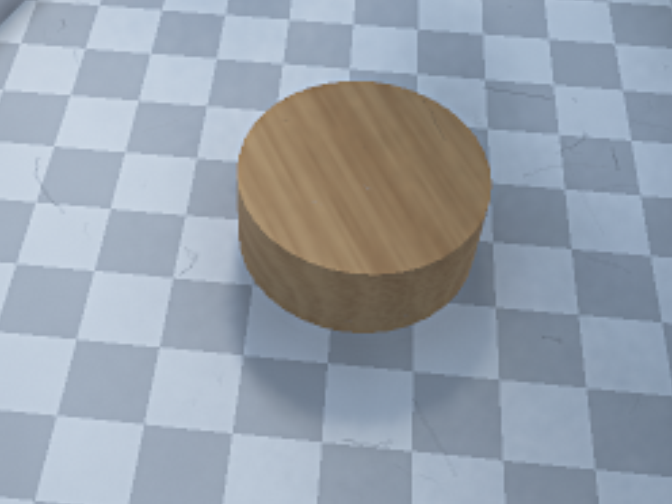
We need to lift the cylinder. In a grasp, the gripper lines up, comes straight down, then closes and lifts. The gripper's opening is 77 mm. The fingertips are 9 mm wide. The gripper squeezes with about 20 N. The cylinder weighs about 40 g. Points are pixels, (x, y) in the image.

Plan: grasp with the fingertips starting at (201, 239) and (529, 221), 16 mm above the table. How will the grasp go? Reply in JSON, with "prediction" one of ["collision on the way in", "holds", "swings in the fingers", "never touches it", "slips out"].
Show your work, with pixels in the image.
Way in: clear.
The fingers overlap it by 8 mm from their tips.
Width at the pads: 56 mm
Once gripped, the pads press on it about 15° from head-on.
Weight: about 40 g
Center of mass: (359, 201), 12 mm horizontally from the middle of where it's gripped
The pads can hold that.
Answer: {"prediction": "holds"}
